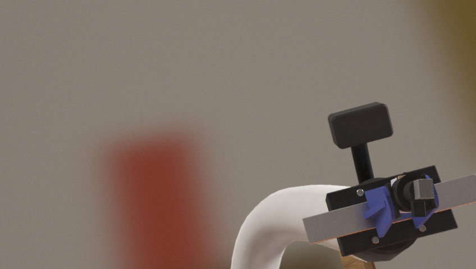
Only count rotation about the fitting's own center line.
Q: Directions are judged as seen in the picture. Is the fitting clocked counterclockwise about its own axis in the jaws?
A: no

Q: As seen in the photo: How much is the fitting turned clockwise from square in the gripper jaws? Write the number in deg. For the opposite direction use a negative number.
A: +13

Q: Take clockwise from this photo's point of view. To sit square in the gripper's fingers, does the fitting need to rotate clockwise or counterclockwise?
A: counterclockwise
